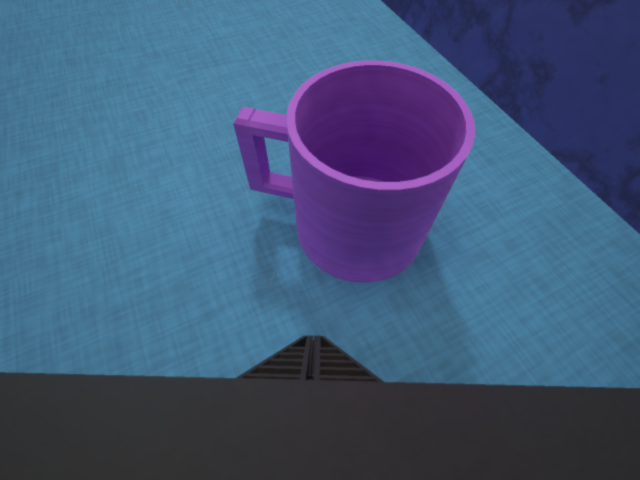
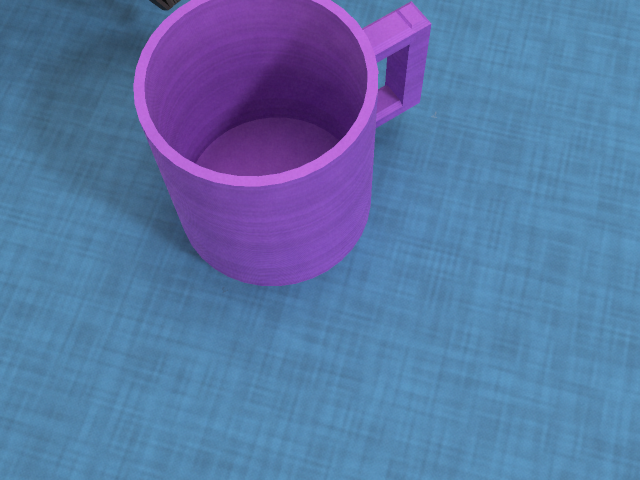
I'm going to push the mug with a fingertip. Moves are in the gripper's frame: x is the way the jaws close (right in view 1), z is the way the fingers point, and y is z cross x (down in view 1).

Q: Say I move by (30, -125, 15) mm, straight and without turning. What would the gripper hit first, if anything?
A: The mug
